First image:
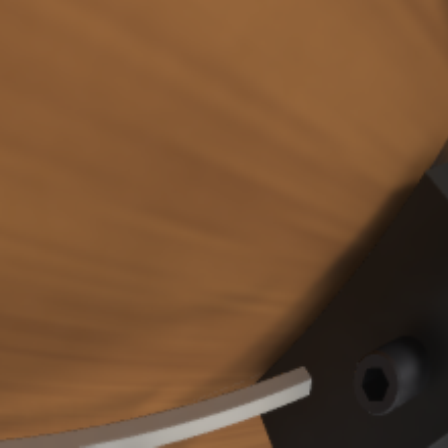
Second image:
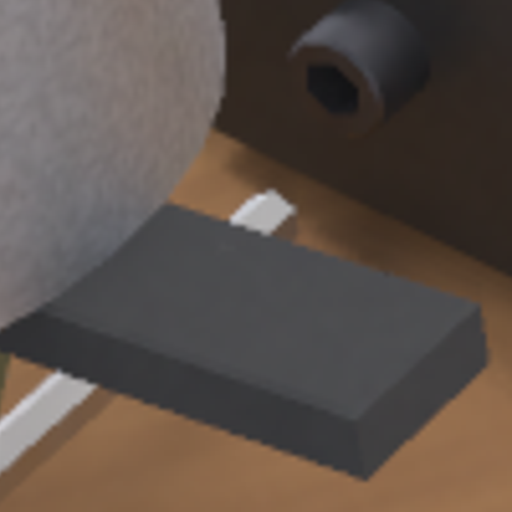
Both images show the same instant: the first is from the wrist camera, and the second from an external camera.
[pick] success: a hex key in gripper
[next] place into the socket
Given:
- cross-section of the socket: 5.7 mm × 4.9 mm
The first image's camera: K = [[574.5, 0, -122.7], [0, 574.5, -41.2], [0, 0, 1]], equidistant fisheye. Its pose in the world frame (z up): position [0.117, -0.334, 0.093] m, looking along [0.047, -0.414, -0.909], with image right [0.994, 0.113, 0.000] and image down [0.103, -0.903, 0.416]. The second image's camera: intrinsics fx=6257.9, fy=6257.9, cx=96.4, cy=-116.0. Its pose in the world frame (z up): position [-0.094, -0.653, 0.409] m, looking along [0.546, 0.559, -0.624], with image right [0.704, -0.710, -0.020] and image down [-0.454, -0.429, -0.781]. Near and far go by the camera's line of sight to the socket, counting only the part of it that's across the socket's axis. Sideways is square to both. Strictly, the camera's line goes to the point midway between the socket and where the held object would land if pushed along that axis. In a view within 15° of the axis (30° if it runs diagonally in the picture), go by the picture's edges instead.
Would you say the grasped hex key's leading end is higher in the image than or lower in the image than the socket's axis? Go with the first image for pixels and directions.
Higher
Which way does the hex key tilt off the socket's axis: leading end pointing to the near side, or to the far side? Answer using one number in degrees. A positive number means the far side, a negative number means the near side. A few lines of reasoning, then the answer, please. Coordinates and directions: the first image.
If it were straight, the hex key would be seen about 52° from end-on
It's seen about 52° from end-on
Its tail end leans 52 - 52 = 0°
Answer: 0
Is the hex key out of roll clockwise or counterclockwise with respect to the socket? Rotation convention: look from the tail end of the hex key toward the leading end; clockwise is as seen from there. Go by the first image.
Counterclockwise
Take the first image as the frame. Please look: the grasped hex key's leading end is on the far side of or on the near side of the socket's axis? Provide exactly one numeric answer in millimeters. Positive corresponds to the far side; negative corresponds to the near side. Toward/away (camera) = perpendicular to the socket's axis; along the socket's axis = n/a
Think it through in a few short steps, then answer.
The first image: leading end at (302, 381), socket at (375, 384)
The second image: leading end at (279, 213), socket at (332, 89)
Let g be the gap along the axis, d the offset away from the first image's camera, and s the offset downward in the first image
s ≈ -5.1 mm
In the first image it looks 8.8 mm out along the axis: 0.72 g + 0.69 d + 0.03 s = 8.8
In the second image it looks 9.7 mm out along the axis: 0.79 g - 0.23 d - 0.57 s = 9.7
Solving: g = 9.5 mm, d = 3.1 mm
Answer: 3.1
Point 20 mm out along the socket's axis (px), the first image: (259, 437)
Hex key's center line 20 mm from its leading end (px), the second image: (125, 349)
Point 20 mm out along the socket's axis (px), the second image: (181, 221)
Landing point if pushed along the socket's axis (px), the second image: (349, 150)
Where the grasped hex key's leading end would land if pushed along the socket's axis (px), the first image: (352, 359)
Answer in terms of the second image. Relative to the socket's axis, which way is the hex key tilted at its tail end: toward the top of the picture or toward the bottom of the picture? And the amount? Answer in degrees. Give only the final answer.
0°
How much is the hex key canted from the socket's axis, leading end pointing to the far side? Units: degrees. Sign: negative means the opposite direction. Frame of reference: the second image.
0
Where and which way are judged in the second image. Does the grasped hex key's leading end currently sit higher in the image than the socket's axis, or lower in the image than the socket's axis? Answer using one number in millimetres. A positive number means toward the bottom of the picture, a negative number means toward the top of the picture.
4.6
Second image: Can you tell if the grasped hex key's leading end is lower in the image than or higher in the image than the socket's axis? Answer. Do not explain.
Lower
